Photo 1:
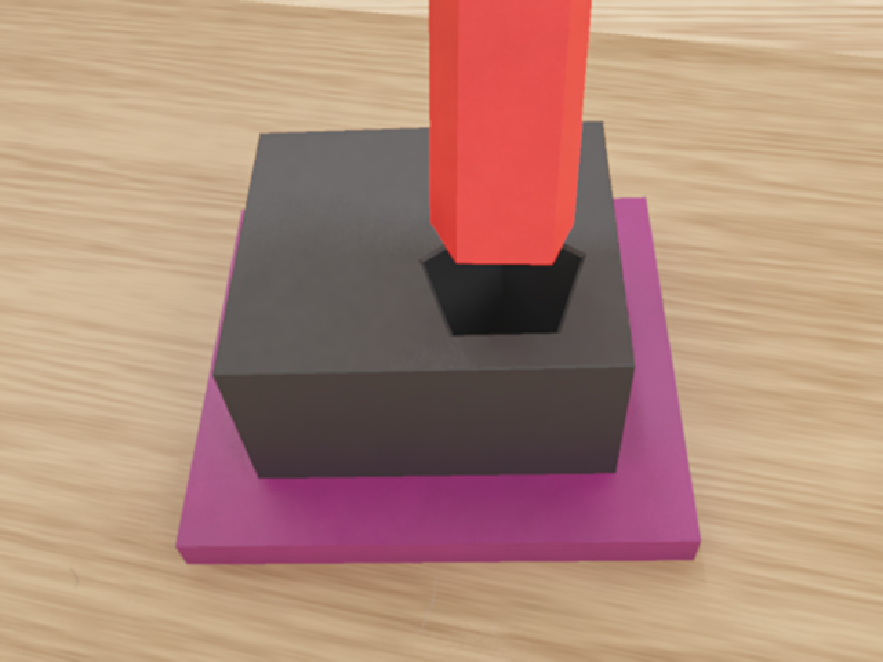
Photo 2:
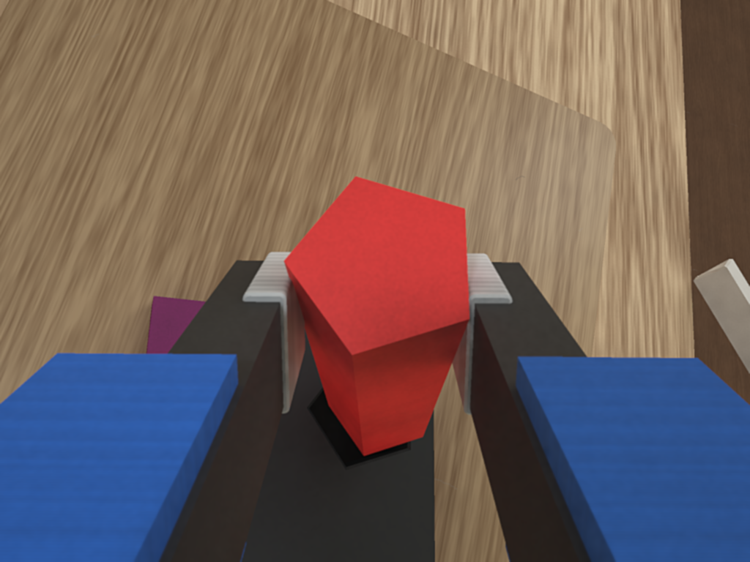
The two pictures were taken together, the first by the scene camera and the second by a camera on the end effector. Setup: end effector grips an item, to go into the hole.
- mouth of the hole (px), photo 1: (502,277)
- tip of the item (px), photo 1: (502,233)
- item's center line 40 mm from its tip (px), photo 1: (508,64)
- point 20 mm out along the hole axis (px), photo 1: (502,221)
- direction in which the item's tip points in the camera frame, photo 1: [0.00, 0.84, 0.55]
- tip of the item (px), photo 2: (380,405)
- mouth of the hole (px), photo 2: (365,411)
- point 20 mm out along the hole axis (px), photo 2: (384,404)
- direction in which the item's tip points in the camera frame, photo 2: [0.00, 0.35, 0.94]
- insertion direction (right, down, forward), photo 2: [-0.34, 0.28, 0.90]
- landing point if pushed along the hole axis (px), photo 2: (365,411)
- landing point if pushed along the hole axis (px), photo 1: (502,277)
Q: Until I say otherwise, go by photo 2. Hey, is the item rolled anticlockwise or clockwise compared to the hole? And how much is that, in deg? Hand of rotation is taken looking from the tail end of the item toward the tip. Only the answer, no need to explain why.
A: 0 deg
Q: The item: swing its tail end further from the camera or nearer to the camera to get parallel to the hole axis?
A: further
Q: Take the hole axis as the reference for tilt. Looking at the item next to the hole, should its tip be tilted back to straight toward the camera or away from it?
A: Its tip should be tilted back toward the camera.
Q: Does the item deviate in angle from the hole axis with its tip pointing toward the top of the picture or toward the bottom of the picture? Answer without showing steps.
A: down
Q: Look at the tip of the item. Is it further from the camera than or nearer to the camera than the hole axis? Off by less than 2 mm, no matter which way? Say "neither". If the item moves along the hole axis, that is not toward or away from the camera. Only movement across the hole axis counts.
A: neither
